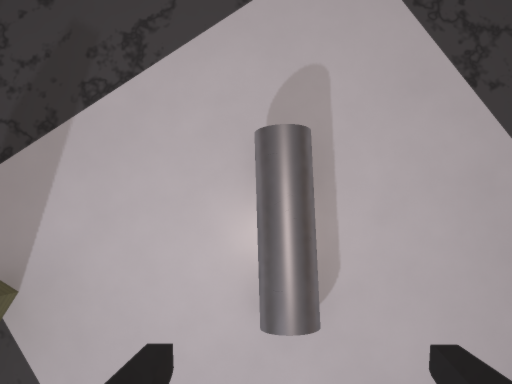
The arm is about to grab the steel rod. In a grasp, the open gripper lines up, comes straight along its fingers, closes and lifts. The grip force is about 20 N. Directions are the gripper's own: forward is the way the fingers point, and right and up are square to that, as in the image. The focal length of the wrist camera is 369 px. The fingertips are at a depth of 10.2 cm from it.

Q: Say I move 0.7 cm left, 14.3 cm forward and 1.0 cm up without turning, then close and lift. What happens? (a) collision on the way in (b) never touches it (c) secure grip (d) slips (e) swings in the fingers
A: c

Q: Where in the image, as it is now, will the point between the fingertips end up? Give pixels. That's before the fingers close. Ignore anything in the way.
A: (267, 215)
